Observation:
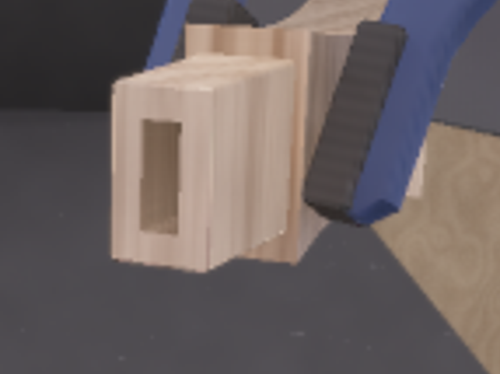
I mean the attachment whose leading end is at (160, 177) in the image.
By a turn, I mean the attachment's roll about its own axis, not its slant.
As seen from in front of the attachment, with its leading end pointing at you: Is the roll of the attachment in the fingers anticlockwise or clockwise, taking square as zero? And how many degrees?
6° anticlockwise
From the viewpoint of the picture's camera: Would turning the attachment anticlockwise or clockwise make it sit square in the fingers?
clockwise
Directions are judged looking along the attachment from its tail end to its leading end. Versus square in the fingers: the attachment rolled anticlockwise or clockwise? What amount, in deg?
6° clockwise
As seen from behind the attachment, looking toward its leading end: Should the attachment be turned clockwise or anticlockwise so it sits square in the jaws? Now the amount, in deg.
6° anticlockwise
